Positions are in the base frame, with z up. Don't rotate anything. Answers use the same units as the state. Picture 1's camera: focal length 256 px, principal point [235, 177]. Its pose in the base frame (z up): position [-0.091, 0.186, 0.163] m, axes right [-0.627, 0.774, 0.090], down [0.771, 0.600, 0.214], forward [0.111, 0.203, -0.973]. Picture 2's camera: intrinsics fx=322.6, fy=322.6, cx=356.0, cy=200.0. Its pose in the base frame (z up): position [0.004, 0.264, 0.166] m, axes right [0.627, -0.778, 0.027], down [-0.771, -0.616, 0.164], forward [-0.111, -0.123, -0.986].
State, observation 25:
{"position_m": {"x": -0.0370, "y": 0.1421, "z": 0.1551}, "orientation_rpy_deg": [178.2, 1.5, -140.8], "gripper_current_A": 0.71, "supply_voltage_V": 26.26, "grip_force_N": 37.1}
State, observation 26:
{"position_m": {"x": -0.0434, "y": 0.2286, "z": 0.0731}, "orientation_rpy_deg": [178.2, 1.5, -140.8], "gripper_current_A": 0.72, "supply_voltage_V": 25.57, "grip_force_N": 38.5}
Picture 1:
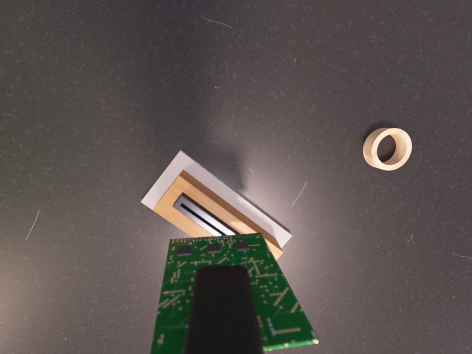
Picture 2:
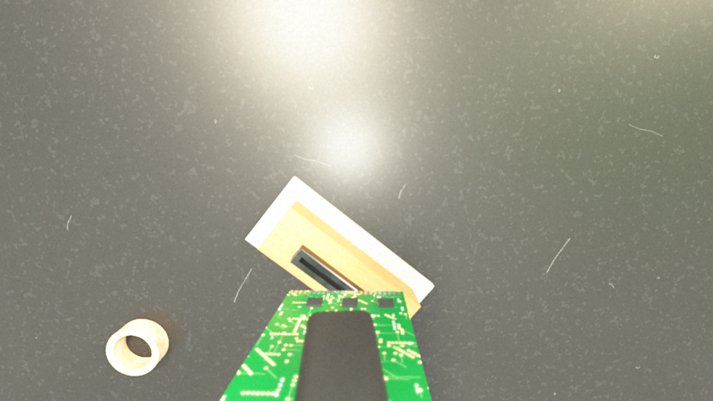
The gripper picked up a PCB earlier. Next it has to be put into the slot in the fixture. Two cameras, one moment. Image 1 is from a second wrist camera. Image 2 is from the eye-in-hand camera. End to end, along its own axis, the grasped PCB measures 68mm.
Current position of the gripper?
{"x": -0.0434, "y": 0.2286, "z": 0.0731}
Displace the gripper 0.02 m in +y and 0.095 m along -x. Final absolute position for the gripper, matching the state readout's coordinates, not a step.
{"x": -0.1384, "y": 0.2486, "z": 0.0731}
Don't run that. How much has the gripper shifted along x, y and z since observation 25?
{"x": -0.0064, "y": 0.0865, "z": -0.0820}
